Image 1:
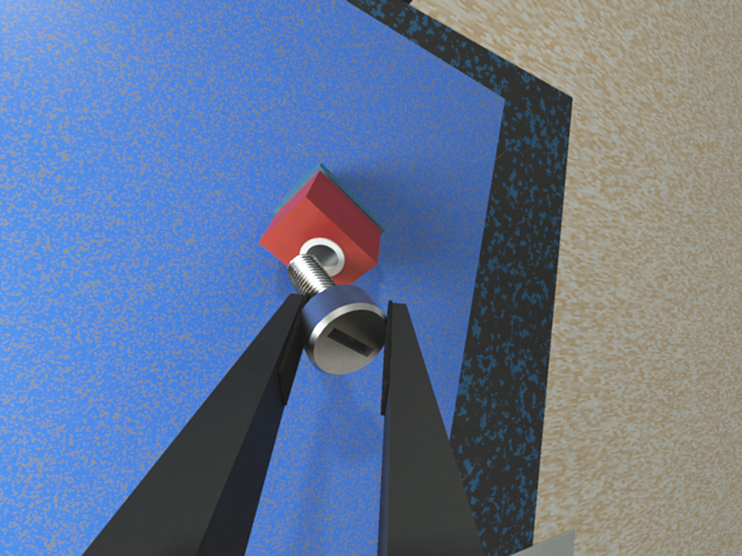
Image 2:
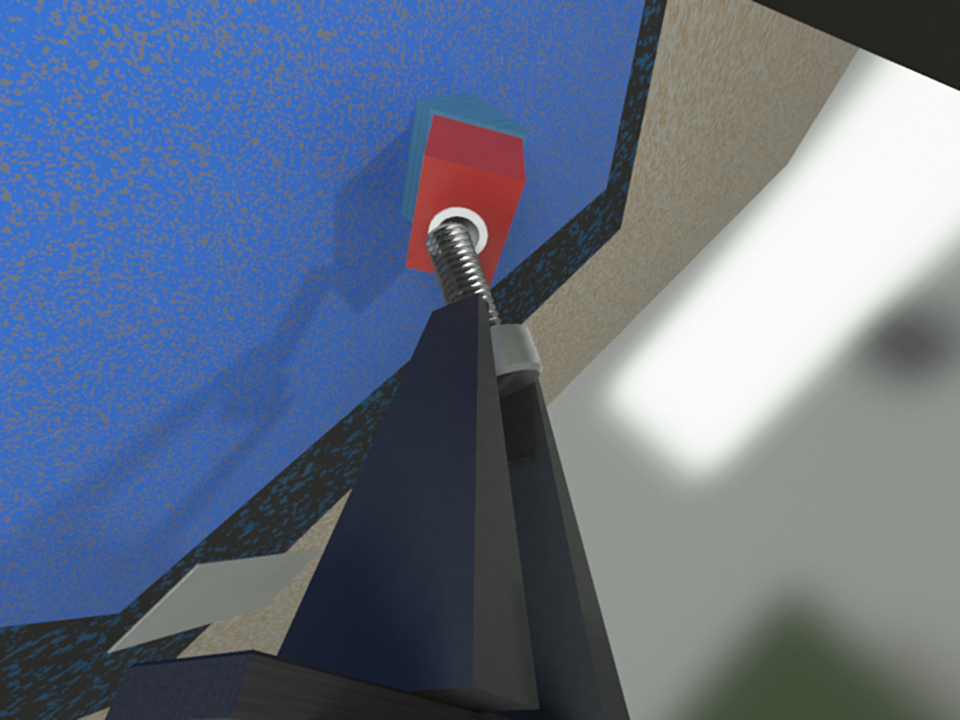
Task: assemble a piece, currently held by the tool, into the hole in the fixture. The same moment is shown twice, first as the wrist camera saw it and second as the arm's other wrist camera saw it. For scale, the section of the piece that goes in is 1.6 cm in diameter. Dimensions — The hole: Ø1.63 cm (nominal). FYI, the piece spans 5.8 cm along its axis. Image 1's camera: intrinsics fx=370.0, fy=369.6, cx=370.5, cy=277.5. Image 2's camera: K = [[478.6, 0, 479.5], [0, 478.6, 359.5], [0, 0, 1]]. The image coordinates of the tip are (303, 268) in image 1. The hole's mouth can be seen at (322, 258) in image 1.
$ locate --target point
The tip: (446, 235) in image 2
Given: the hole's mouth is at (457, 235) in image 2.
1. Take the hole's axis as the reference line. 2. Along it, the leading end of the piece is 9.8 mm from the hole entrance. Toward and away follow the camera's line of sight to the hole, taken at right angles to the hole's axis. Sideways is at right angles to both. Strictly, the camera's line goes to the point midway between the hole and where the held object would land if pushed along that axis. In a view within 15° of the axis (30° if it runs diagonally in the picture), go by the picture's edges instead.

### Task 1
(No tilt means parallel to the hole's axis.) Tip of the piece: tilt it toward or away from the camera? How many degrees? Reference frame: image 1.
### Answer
Toward, 16°
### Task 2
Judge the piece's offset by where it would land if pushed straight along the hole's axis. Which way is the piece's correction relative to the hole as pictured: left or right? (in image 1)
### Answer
Right
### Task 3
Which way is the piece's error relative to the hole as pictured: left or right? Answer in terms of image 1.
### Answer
Left
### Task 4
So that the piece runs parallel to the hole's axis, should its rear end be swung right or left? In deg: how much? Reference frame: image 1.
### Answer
Left, 25 degrees
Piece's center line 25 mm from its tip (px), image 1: (320, 295)
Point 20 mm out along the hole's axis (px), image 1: (314, 283)
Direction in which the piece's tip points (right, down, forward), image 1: [-0.43, -0.46, 0.78]
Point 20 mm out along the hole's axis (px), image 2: (454, 268)
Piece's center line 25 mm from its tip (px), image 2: (467, 297)
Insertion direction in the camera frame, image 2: [0.03, -0.74, 0.67]
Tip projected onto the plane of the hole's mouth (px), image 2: (448, 220)
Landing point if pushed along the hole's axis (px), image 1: (307, 257)
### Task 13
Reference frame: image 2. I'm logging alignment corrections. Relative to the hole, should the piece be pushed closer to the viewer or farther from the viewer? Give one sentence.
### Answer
It should be pushed farther from the viewer.
